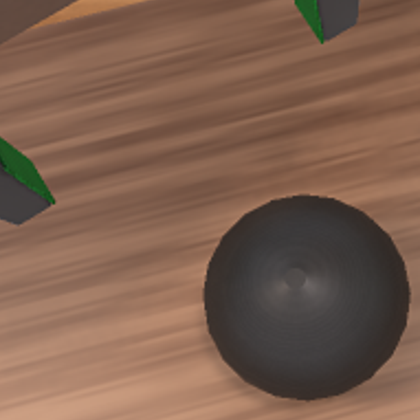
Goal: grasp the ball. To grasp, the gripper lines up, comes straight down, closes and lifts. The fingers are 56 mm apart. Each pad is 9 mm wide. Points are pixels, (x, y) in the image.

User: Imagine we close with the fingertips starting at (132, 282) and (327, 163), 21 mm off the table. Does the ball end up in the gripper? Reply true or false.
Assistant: false
